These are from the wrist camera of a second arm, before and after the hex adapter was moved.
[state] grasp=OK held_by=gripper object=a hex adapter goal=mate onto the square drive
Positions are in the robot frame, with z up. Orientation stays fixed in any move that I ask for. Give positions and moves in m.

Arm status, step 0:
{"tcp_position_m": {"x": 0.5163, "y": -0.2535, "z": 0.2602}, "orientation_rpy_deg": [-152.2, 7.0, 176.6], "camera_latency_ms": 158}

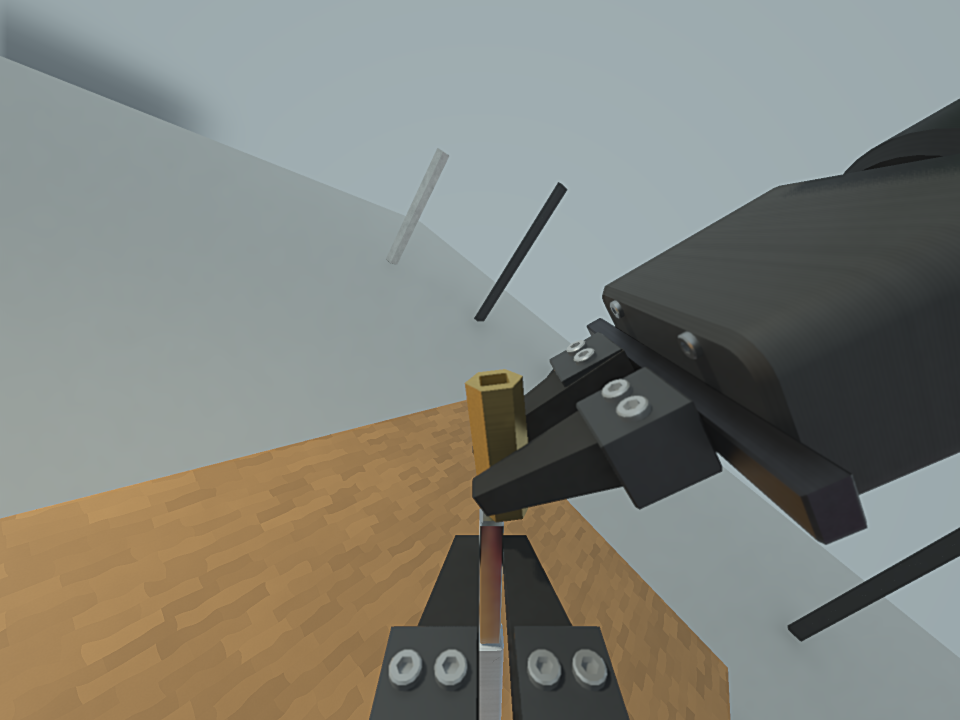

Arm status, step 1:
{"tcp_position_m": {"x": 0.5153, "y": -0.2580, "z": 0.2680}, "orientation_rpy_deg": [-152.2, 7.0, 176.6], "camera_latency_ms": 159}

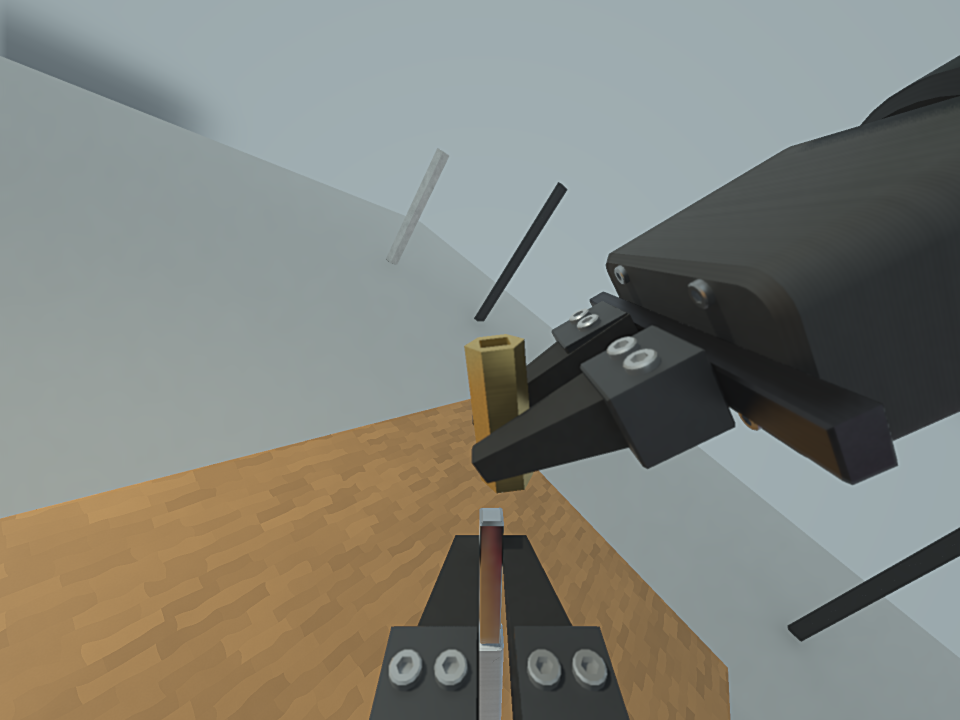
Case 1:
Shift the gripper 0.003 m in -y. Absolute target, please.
{"x": 0.5153, "y": -0.2610, "z": 0.2680}
